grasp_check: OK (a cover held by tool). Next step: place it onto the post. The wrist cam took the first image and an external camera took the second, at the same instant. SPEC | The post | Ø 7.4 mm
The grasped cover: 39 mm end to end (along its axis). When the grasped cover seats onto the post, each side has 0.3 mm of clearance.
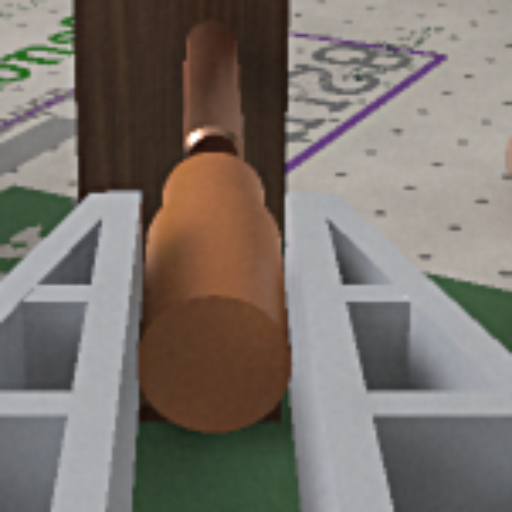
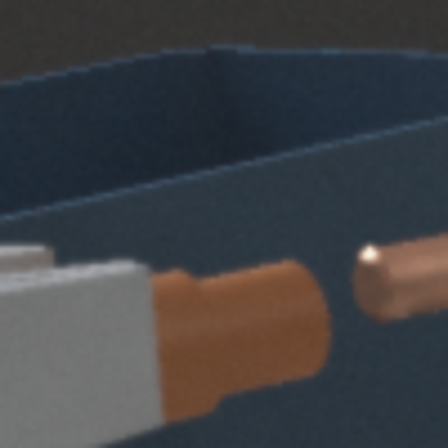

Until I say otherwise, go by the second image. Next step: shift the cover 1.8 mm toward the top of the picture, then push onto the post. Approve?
Yes. It's already straight, so go ahead.
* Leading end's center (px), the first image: (213, 198)
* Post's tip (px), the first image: (213, 157)
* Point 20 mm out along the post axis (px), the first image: (214, 223)
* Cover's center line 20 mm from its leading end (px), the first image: (213, 275)
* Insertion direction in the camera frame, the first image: [0.00, -0.38, 0.93]
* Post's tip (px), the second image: (368, 286)
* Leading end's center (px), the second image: (301, 318)
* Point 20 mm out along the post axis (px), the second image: (200, 319)
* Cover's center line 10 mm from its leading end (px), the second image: (216, 337)
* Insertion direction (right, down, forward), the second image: [0.86, -0.22, 0.47]
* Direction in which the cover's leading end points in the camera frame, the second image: [0.85, -0.25, 0.46]
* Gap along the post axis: 8.3 mm
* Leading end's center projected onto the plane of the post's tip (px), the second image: (369, 304)
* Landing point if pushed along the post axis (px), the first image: (213, 172)
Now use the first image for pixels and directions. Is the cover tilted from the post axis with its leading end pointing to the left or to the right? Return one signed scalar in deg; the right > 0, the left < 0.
0
